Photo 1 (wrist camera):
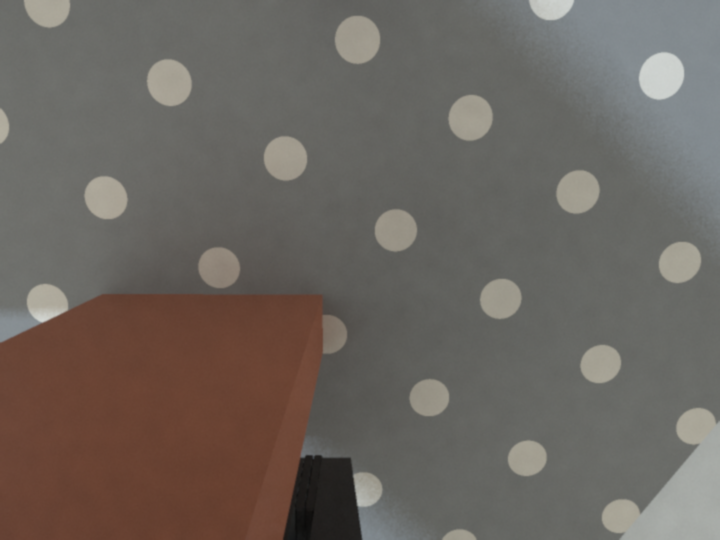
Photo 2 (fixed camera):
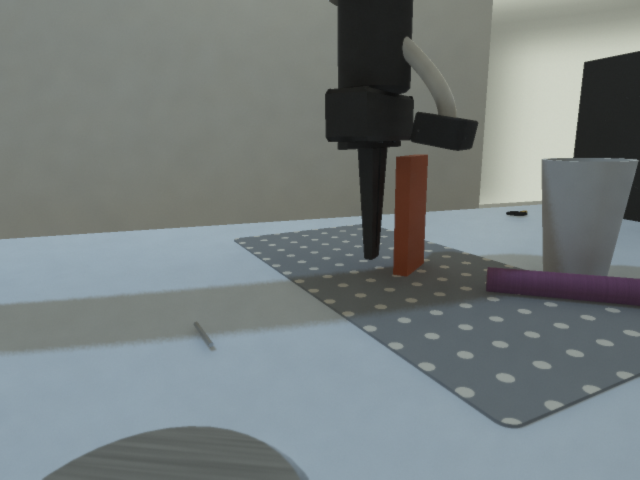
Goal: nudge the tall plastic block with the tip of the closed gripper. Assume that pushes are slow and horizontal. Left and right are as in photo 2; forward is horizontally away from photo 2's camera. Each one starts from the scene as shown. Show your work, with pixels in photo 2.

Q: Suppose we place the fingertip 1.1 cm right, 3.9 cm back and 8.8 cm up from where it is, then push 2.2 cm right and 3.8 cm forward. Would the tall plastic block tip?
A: Center of mass: (410, 213)
Path: (392, 166) to (410, 163)
The push is 10.1 cm up, and the edge of the base is 2.5 cm past the center of mass.
Tipping takes table friction over about 0.2, and most tables have more.
Answer: Yes.

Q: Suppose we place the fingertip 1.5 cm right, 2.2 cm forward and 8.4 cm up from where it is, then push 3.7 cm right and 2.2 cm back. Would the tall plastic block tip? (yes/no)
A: Center of mass: (410, 213)
Path: (385, 166) to (429, 167)
The push is 9.7 cm up, and the edge of the base is 0.7 cm past the center of mass.
Tipping takes table friction over about 0.1, and most tables have more.
Answer: yes
